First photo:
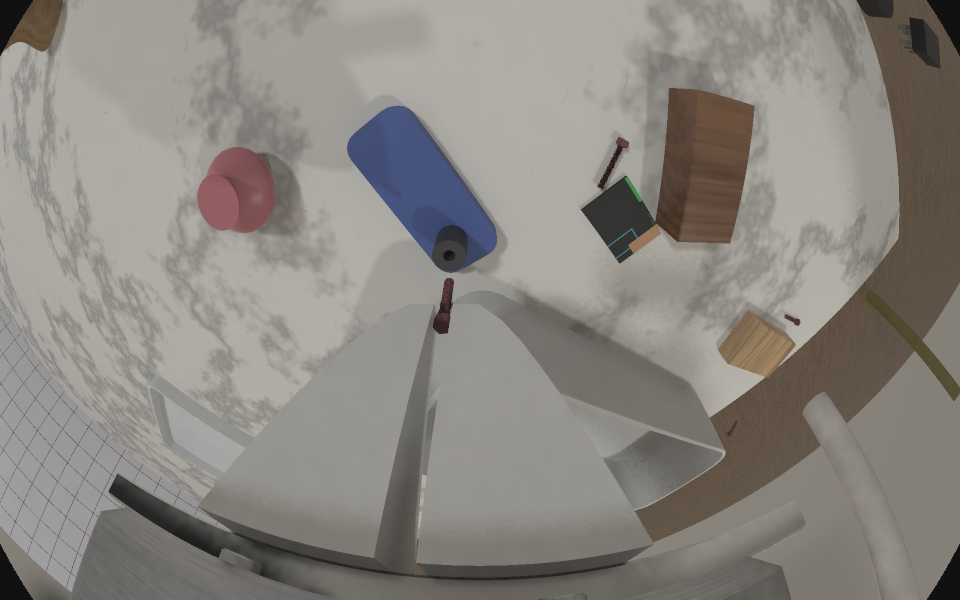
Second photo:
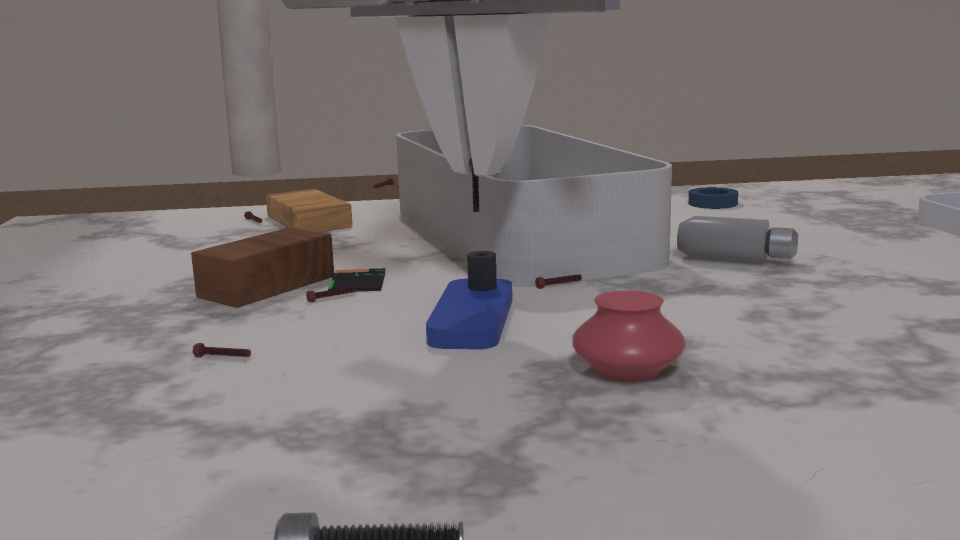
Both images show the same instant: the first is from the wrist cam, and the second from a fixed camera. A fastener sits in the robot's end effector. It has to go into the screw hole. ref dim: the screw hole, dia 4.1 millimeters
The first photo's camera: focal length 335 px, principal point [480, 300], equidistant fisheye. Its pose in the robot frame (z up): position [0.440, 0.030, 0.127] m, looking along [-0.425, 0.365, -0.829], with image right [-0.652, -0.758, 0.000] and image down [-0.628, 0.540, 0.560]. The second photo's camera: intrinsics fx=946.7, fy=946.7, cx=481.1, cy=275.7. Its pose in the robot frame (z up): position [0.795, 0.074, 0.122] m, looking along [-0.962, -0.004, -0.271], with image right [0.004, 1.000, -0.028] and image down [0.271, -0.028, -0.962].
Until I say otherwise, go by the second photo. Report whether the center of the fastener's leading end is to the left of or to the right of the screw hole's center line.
Left
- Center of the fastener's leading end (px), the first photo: [449, 281]
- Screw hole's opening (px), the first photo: [449, 256]
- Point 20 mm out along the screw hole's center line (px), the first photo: [443, 286]
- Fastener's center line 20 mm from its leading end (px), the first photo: [443, 322]
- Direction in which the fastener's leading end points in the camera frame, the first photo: [0.00, -0.56, 0.83]
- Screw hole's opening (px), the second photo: [481, 254]
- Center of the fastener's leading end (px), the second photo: [476, 211]
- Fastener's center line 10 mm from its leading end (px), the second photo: [475, 188]
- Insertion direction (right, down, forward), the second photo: [0.03, 0.96, 0.27]
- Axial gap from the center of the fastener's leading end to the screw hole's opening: 18.4 mm
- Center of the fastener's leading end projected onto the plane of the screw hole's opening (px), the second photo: [477, 254]
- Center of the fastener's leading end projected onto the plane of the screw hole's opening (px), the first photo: [453, 254]

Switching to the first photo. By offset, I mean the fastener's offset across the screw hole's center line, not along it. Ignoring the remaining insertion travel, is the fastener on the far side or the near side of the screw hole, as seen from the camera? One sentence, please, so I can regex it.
It is on the near side.
